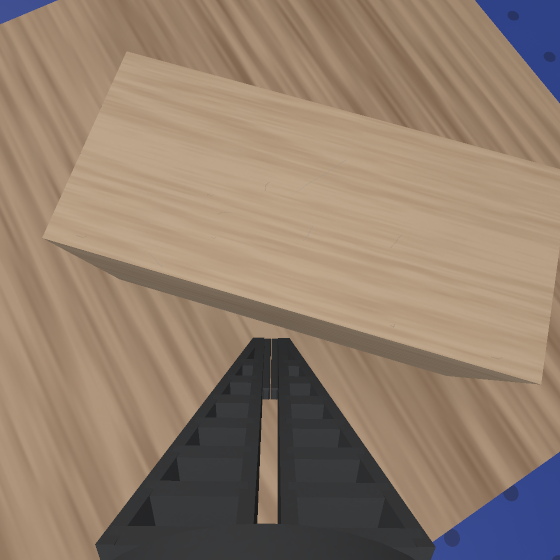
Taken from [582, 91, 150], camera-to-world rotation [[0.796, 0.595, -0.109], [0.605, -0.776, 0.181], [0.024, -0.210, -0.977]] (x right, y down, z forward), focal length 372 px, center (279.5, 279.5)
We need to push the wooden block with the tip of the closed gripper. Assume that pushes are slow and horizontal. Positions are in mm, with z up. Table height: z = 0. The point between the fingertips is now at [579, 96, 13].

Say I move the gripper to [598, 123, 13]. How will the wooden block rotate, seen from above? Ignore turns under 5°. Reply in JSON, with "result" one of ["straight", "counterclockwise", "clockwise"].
{"result": "counterclockwise"}
